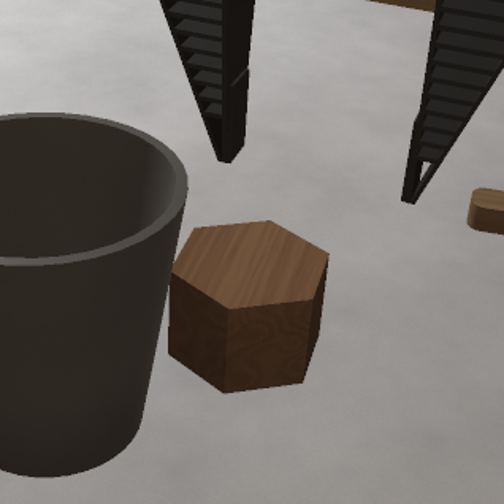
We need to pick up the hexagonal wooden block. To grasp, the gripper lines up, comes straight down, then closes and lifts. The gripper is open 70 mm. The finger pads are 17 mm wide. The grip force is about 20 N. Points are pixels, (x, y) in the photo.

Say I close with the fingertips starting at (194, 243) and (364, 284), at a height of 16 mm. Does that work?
No
